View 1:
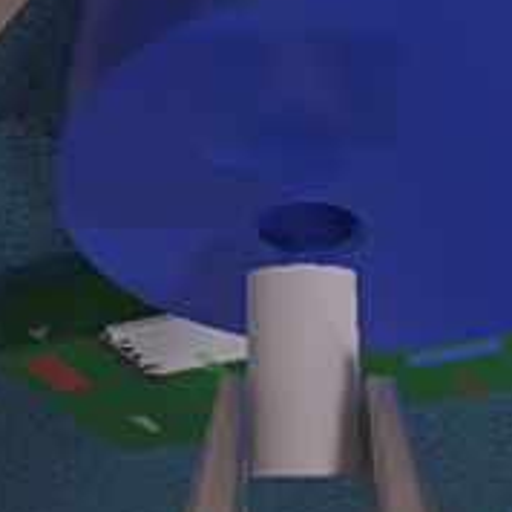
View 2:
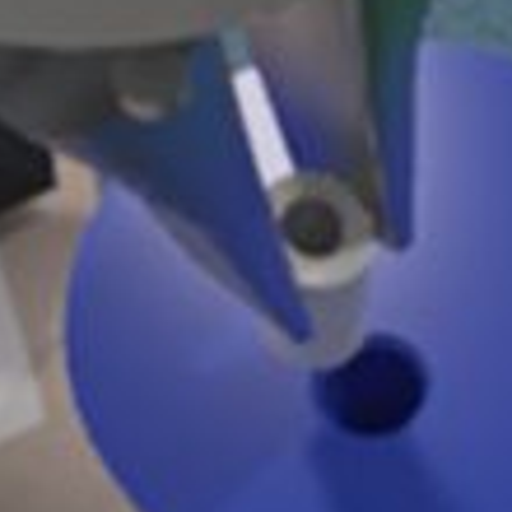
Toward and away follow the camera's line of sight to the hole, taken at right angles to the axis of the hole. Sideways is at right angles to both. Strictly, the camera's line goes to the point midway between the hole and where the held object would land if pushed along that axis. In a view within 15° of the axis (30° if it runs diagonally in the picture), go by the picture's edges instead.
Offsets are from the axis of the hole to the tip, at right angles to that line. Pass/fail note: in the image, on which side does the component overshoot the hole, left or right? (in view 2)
Left
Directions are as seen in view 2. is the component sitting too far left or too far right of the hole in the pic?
too far left
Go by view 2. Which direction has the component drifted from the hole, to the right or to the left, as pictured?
It has drifted to the left.
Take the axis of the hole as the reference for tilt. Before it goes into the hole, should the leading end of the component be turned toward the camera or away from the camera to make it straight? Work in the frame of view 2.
toward
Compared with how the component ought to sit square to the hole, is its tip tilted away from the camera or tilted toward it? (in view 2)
Away from the camera
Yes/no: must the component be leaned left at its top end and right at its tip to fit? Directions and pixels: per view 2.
yes
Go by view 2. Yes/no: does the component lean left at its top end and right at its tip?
no
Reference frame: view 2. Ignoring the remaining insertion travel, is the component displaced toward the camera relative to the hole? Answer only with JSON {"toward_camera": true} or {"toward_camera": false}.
{"toward_camera": false}
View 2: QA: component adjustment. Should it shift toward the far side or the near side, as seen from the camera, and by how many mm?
Near side, 4 mm
